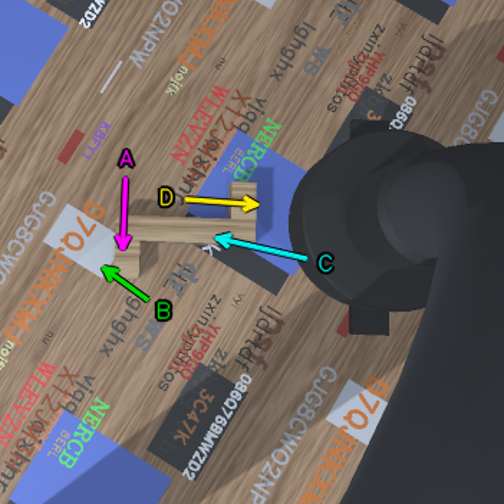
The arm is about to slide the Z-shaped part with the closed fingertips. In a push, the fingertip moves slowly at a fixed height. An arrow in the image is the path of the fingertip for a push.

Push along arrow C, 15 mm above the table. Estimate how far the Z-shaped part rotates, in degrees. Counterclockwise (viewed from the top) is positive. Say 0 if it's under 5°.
0
